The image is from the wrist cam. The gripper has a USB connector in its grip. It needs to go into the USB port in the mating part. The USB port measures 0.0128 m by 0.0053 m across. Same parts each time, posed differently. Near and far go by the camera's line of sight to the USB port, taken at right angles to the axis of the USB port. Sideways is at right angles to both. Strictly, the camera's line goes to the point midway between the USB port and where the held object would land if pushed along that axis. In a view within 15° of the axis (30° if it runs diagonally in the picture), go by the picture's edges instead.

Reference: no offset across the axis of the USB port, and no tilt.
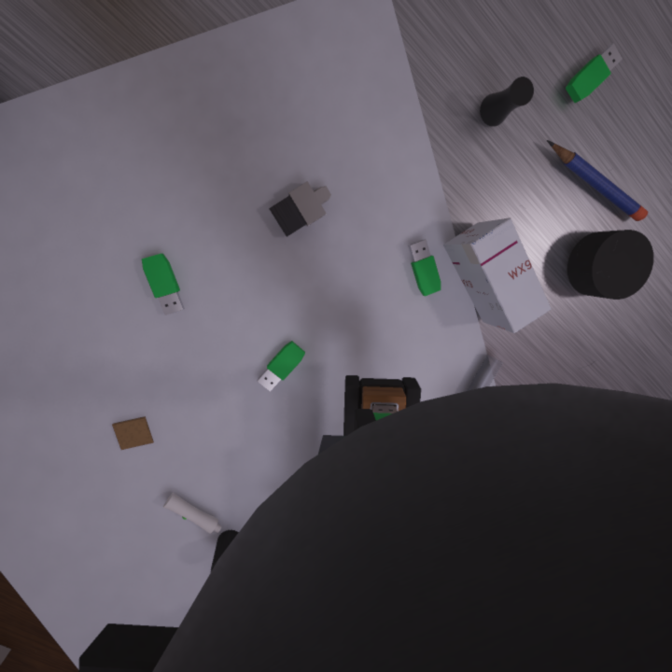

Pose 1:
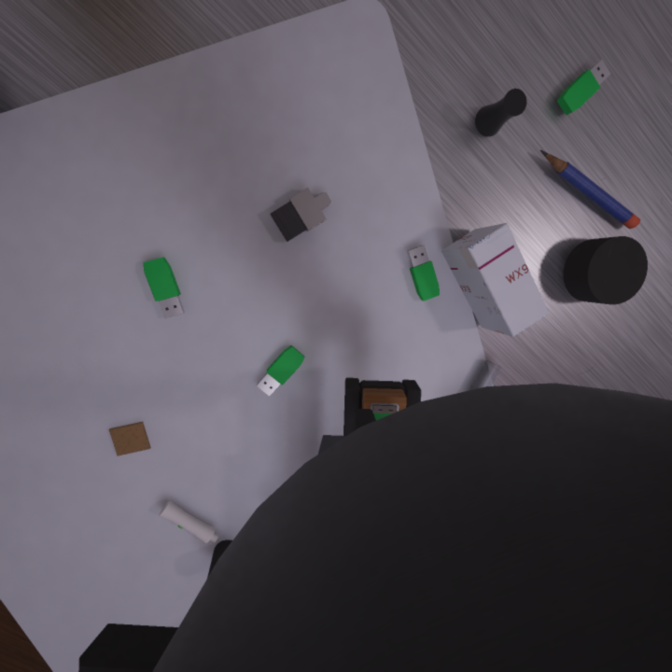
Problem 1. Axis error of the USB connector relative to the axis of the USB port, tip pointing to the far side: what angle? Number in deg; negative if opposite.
-2
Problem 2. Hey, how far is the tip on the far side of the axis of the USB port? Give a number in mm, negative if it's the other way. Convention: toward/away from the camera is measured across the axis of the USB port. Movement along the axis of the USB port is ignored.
-0.2
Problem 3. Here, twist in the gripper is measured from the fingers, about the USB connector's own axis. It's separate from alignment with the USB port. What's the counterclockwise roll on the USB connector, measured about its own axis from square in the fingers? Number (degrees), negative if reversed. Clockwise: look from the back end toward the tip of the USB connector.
0
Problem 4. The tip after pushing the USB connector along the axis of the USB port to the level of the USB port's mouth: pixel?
(384, 409)
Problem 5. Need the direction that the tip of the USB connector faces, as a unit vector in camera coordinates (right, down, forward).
[0.04, -0.20, 0.98]

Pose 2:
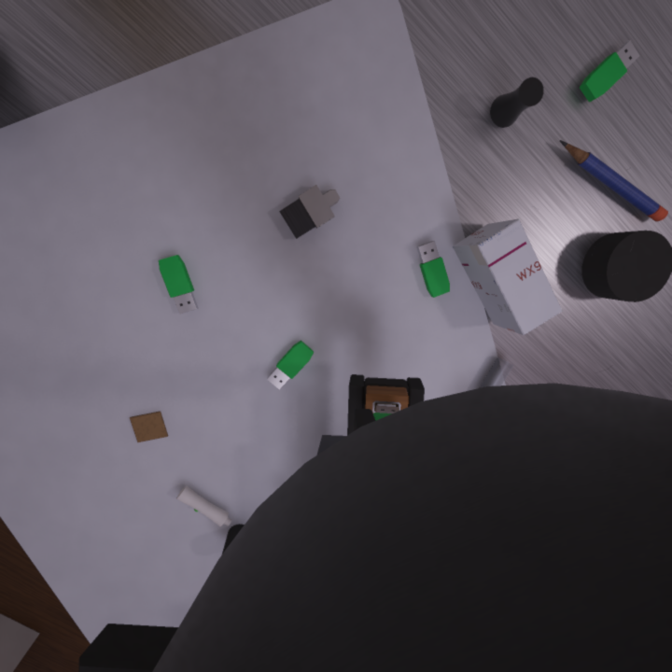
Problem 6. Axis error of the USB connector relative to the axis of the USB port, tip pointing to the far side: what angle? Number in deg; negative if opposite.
0
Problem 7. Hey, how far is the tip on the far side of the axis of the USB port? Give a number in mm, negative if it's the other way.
-0.1
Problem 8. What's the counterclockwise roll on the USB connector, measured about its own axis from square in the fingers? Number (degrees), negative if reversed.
0
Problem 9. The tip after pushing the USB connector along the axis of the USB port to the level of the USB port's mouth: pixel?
(387, 407)
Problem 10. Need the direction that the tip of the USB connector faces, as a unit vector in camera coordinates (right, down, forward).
[0.10, -0.19, 0.98]

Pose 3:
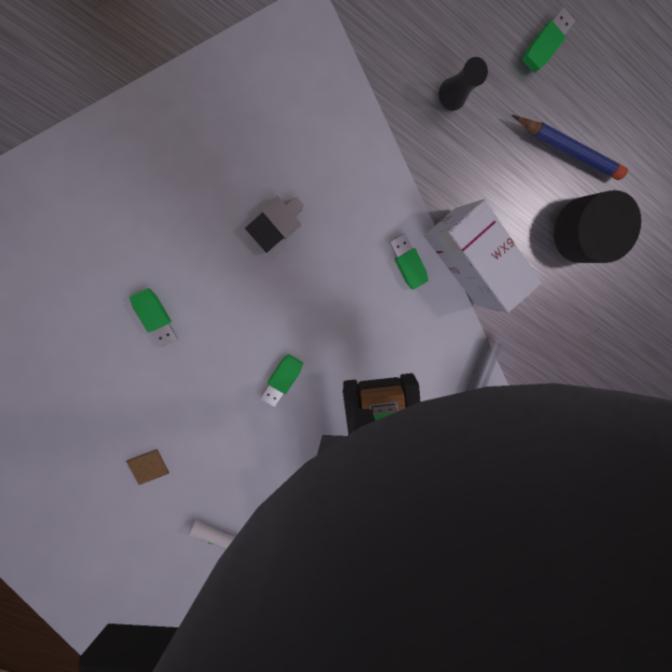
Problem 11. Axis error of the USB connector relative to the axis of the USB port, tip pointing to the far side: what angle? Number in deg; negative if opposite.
0
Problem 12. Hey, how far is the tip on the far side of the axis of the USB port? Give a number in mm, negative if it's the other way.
0.2
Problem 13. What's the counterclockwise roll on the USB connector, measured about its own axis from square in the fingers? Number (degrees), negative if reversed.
9
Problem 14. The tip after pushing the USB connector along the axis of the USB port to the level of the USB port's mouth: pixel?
(384, 409)
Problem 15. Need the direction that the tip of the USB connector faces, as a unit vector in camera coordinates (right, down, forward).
[0.04, -0.20, 0.98]

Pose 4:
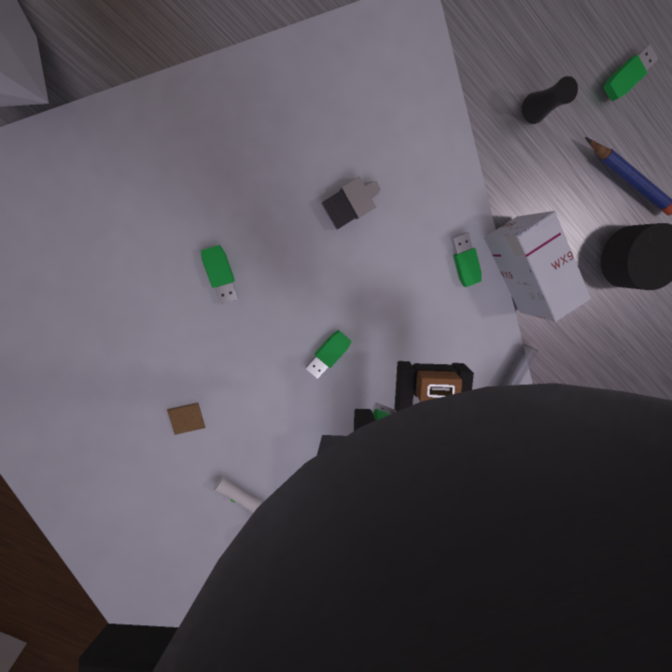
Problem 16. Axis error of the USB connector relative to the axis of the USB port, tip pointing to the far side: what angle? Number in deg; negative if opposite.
0
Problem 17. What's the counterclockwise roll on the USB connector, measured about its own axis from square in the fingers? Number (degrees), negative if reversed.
-21
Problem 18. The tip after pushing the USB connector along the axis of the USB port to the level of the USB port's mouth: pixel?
(382, 399)
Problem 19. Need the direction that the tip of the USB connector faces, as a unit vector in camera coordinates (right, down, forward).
[0.04, -0.20, 0.98]

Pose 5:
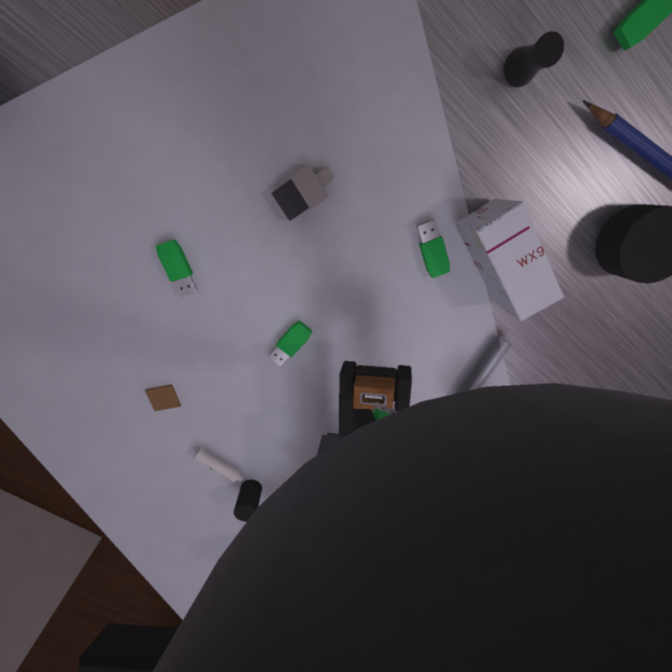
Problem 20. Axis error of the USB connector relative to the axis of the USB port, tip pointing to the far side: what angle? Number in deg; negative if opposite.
10
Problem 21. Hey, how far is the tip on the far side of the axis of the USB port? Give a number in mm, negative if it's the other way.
-1.9
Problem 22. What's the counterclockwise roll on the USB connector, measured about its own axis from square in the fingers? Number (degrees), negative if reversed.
-22
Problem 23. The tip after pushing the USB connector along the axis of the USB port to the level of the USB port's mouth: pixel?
(385, 397)
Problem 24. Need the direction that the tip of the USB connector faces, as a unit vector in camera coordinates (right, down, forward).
[0.04, -0.20, 0.98]

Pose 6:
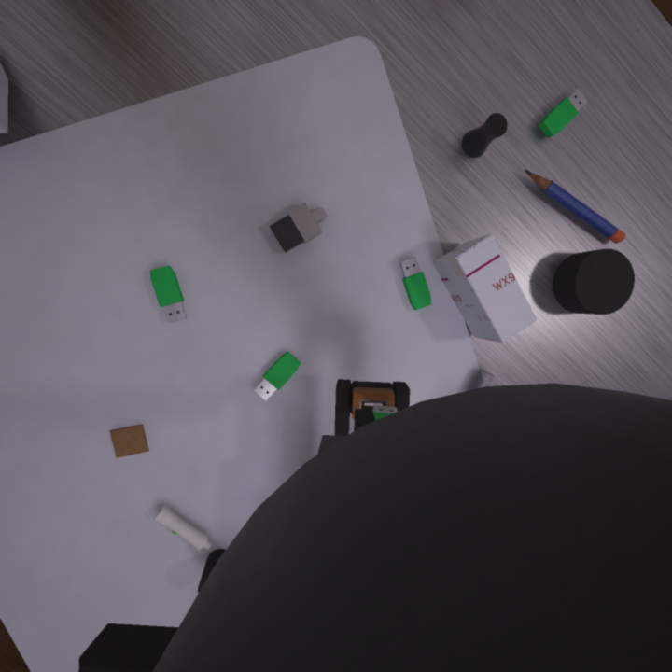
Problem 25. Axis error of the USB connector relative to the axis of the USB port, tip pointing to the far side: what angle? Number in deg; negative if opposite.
-7
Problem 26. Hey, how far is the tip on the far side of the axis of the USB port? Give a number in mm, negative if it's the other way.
1.3
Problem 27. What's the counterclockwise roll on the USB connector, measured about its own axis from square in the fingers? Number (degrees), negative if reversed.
-5
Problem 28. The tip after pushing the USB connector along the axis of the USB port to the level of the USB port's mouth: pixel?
(383, 406)
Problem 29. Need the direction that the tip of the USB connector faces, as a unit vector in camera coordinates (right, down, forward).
[0.04, -0.20, 0.98]
